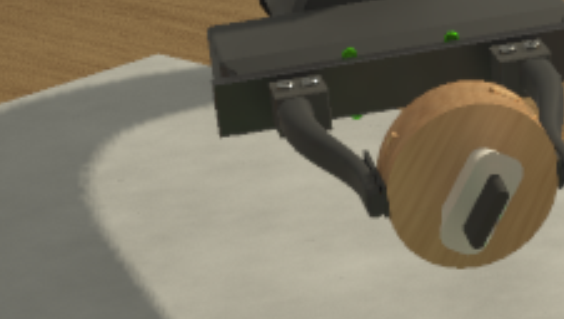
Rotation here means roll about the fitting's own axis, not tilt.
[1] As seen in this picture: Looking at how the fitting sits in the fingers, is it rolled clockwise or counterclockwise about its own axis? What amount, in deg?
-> 32° clockwise
